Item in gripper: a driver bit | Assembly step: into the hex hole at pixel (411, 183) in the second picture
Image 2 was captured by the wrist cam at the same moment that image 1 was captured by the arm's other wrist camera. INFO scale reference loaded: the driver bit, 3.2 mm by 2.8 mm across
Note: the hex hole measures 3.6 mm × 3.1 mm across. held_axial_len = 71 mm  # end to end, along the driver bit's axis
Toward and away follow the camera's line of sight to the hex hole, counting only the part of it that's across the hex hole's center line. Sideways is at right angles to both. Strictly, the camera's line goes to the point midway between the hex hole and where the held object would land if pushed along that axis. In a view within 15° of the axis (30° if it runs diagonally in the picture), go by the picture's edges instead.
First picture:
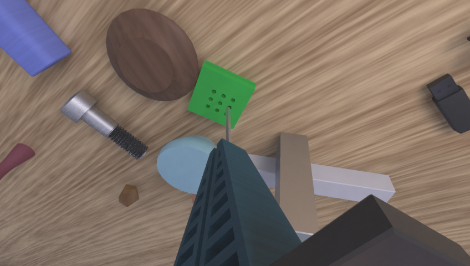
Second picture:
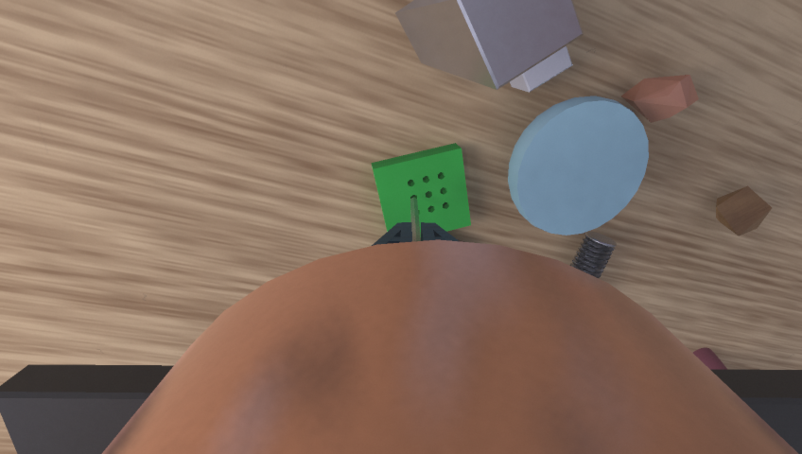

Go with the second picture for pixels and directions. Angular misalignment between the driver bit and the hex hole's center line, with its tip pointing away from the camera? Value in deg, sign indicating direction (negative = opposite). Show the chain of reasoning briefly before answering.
Tip at [413, 200]
30 mm back along its center line: [415, 224]
If it were straight, that would be at [430, 233]
The difference has a component of 13.5 px towards the camera
At about 2.56 px/mm, that's 13.5 / 2.56 = 5.3 mm
Its tail end leans asin(5.3 / 30) = 10° that way, so its tip points away from the camera
So: +10
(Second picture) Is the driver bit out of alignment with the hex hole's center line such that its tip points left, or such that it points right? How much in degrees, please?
right, 6°
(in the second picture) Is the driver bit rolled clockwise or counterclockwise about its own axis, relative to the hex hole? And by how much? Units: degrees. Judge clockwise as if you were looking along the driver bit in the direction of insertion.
Unclear from this view: somewhere between 40° clockwise and 5° clockwise. A closer look or another angle would help.
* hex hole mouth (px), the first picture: [232, 100]
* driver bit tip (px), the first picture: [227, 108]
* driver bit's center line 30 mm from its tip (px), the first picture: [228, 134]
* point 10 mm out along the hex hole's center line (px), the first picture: [230, 107]
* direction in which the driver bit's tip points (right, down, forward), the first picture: [-0.04, -0.56, 0.83]
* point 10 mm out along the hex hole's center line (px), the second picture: [415, 191]
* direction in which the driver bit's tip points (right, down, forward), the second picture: [0.01, -0.33, 0.94]
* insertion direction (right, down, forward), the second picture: [-0.16, -0.43, 0.89]
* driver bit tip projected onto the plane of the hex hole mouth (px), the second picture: [407, 188]
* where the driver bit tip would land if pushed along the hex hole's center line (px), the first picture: [231, 96]
